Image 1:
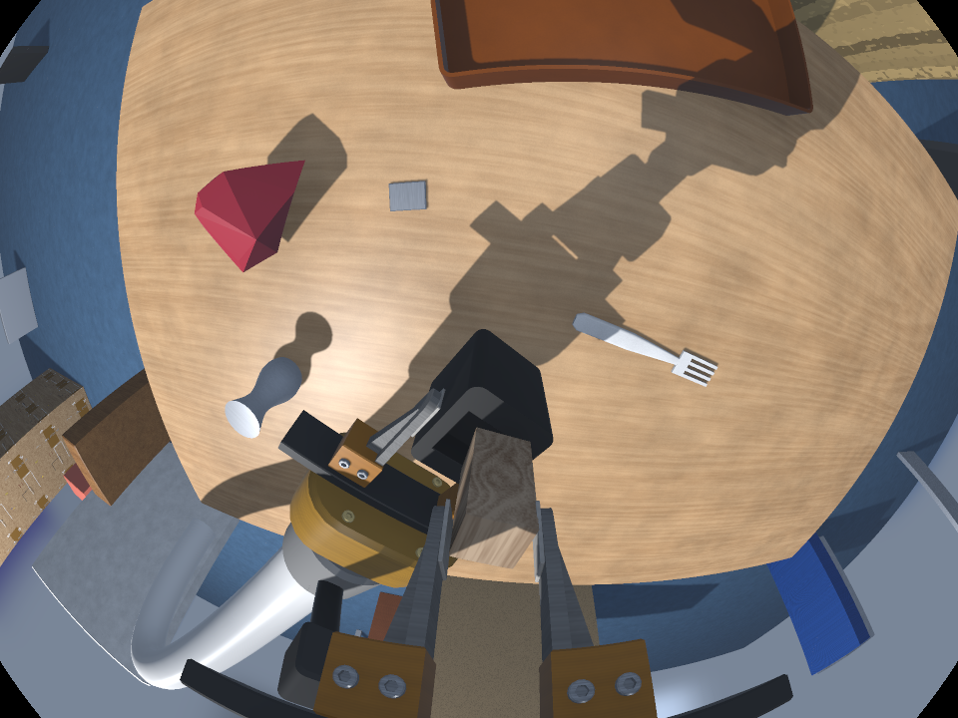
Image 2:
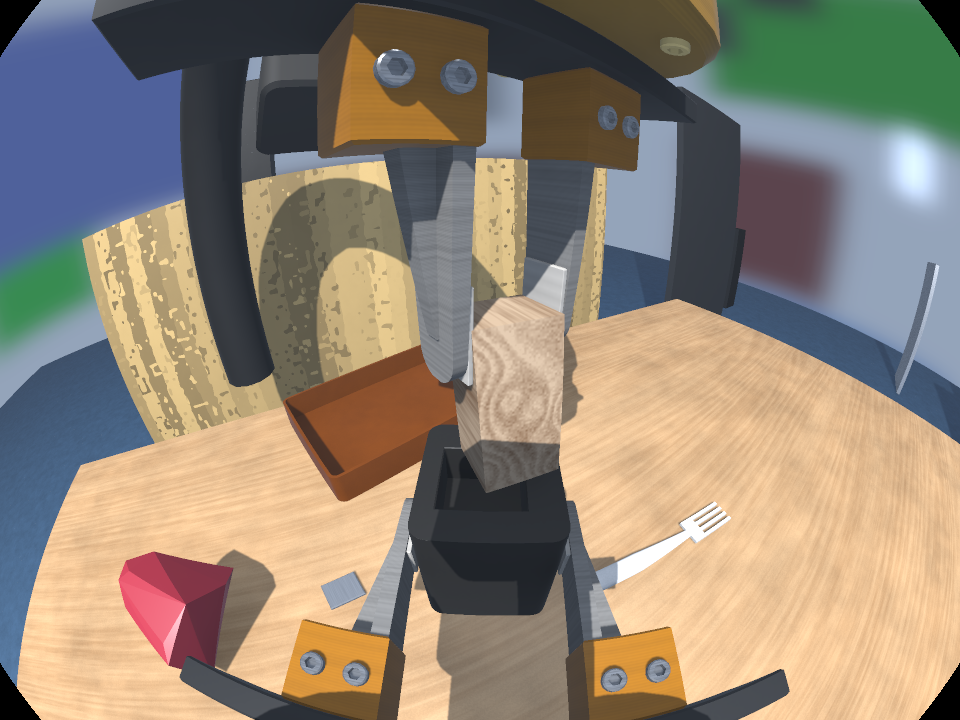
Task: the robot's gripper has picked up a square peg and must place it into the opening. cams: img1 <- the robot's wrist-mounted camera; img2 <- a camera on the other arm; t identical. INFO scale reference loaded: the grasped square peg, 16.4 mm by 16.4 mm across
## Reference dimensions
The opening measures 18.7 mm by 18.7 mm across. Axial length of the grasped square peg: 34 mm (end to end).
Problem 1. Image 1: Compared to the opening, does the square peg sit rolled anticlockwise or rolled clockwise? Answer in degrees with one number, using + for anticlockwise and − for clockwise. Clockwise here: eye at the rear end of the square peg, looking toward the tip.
22
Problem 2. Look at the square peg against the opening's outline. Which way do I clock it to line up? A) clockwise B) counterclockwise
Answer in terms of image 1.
A
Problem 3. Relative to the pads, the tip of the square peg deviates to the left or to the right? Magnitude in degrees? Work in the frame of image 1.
right, 1 degree
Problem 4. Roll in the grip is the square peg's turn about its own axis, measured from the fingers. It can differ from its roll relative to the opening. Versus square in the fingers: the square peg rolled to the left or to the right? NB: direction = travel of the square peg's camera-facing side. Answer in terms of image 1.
right
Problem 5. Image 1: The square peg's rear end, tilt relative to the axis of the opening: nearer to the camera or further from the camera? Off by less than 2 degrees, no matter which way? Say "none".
nearer
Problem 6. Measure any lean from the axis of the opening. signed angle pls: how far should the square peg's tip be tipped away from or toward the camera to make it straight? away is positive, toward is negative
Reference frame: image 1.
-6°
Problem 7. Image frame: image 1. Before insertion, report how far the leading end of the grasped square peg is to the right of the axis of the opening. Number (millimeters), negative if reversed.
6.2
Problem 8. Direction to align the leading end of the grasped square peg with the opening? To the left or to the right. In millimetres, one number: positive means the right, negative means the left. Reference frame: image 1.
-6.2
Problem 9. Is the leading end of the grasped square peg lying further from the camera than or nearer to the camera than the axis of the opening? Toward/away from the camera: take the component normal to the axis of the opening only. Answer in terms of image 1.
further
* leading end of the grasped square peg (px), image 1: (495, 455)
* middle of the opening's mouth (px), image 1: (474, 446)
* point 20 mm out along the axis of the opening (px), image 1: (470, 496)
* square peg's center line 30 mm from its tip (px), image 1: (491, 532)
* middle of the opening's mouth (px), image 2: (482, 476)
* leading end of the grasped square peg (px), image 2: (507, 458)
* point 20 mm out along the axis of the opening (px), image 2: (482, 403)
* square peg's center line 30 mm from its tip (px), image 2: (501, 328)
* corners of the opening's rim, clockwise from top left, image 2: (444, 447), (522, 449), (527, 510), (434, 508)
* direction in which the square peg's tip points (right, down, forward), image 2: [0.07, 0.91, 0.40]
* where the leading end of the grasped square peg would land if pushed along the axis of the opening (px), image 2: (506, 467)
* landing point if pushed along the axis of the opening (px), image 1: (495, 449)
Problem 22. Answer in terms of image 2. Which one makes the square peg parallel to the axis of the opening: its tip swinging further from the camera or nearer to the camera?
further
